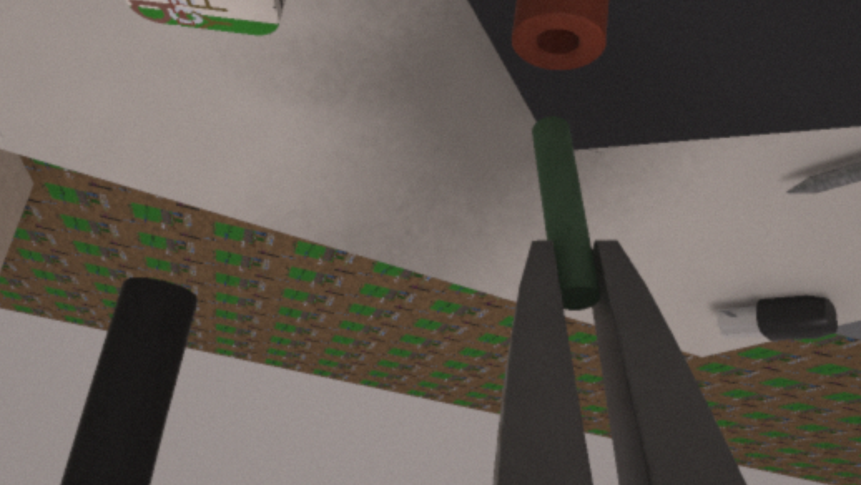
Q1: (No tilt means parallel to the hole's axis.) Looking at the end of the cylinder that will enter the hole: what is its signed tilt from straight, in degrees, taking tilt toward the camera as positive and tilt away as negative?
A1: -14.3°
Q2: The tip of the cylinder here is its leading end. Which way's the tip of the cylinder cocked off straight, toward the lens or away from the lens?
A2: Away
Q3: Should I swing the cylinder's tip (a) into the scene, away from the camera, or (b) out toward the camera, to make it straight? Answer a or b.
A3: b
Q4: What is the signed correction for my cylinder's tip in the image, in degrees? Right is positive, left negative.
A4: 10.4°
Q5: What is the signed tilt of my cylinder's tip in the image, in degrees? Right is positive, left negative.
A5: -10.4°
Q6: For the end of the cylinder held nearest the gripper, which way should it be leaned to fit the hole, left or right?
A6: left
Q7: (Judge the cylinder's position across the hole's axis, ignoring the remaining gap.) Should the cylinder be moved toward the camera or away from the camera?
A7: toward the camera
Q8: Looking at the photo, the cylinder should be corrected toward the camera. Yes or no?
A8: Yes
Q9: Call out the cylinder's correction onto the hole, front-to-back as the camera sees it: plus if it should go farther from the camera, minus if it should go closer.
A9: -11.7 mm
